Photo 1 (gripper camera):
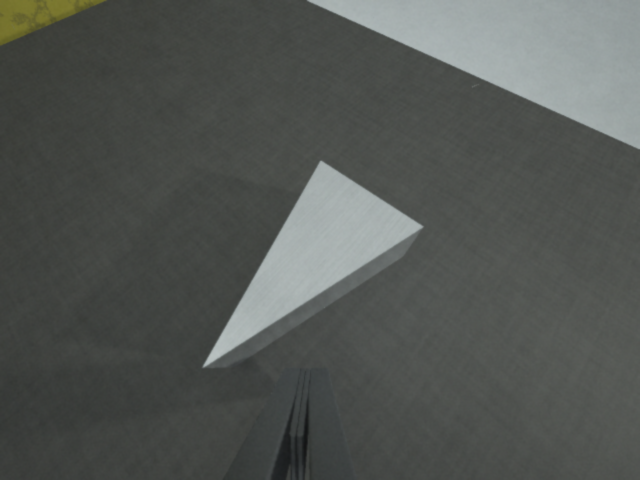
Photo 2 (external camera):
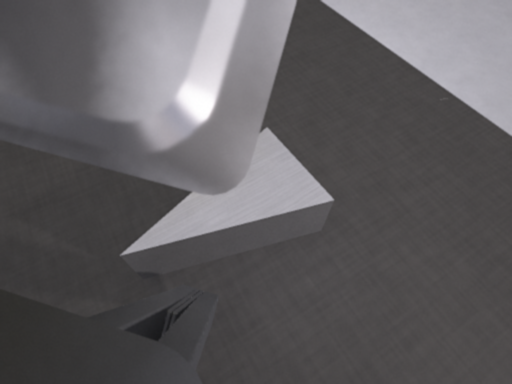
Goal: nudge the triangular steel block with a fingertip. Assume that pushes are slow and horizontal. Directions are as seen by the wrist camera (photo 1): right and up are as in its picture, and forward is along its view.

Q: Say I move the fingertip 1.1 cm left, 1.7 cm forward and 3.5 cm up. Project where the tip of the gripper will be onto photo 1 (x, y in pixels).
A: (286, 298)

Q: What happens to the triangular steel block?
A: It slides, and turns clockwise by about 25° (seen from above).
